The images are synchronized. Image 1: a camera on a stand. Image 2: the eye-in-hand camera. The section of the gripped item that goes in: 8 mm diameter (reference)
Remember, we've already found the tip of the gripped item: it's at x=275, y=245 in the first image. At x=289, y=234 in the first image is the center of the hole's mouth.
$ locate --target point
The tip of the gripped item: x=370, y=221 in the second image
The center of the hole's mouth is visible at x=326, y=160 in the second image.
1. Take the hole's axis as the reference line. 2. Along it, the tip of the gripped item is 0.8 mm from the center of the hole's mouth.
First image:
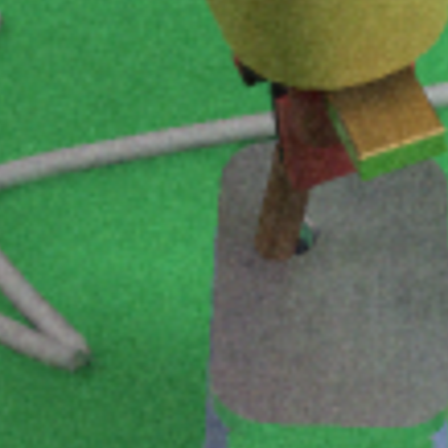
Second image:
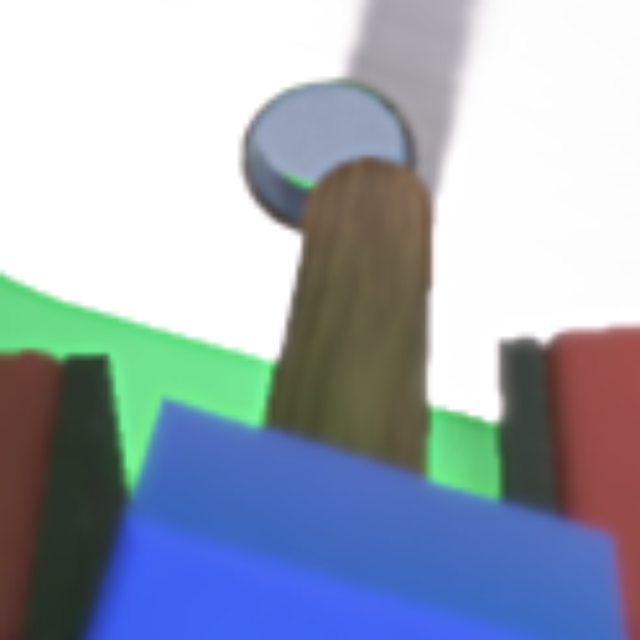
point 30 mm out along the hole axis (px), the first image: x=294, y=126

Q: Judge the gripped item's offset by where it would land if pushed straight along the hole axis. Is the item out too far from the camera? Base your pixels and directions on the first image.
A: No

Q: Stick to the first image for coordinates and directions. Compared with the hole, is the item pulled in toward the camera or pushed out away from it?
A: Pulled in
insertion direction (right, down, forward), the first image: [-0.02, 0.69, 0.73]
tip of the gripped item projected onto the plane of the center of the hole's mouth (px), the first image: x=275, y=248
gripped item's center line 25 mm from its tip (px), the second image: x=352, y=376

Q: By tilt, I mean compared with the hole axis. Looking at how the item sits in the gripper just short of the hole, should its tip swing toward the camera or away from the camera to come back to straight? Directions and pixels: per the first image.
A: Its tip should swing 4.3° away from the camera.

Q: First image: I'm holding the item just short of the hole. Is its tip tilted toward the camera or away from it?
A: Toward the camera.
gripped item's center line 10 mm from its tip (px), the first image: x=284, y=208
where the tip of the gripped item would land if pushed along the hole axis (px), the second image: x=370, y=215
